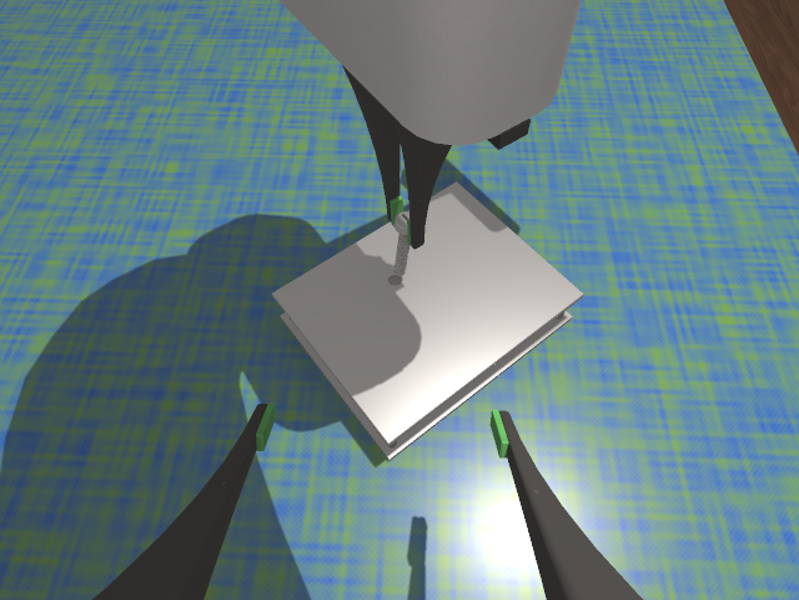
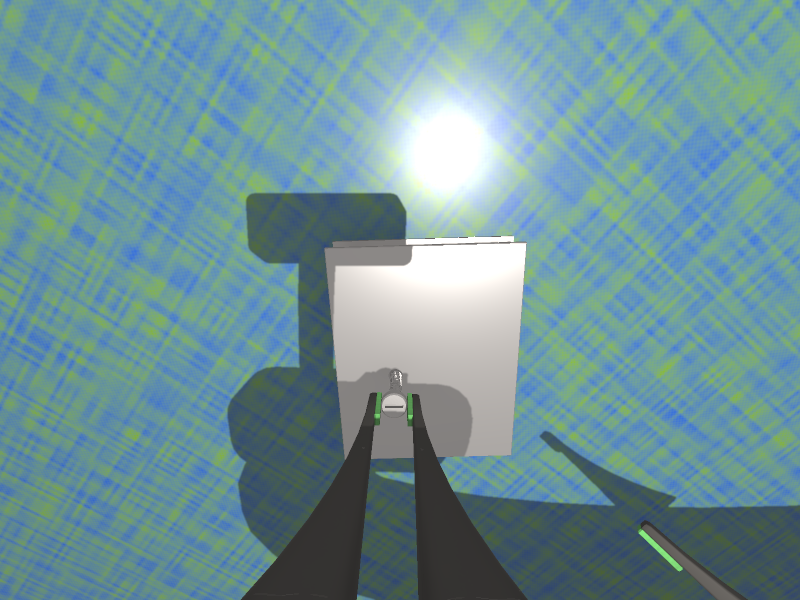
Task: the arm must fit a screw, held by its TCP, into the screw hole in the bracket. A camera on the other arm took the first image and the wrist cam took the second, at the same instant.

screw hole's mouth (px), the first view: (395, 279)
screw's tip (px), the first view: (399, 271)
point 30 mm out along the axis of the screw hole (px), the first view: (394, 243)
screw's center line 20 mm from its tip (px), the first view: (403, 244)
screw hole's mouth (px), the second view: (395, 375)
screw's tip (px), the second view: (396, 375)
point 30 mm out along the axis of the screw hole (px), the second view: (394, 406)
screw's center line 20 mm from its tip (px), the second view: (395, 391)
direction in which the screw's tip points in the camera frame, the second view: [0.01, -0.19, 0.98]
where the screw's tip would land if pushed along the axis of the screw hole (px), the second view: (396, 371)
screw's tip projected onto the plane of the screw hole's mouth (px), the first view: (399, 277)
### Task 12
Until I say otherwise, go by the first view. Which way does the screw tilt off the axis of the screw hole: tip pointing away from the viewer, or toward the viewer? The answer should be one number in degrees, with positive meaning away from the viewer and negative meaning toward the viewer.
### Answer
-5
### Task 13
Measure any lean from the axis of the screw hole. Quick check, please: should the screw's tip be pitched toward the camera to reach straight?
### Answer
No
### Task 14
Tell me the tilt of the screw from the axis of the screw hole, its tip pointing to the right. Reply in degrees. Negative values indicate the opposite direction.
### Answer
-6
